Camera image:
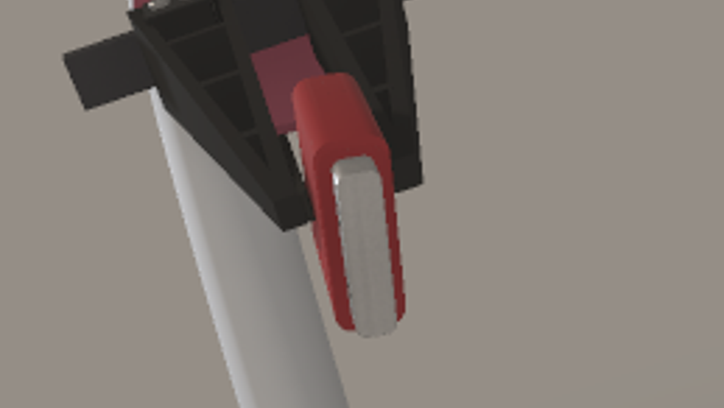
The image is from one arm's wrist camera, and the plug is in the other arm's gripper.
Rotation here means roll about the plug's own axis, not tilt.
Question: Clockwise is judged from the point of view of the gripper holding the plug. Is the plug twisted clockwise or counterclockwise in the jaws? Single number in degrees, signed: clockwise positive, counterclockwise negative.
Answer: -9.3
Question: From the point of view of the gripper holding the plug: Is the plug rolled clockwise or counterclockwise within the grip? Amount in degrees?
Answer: 9.3° counterclockwise
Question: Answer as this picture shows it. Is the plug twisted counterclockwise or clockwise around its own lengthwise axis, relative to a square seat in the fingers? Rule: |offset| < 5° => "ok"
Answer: Clockwise
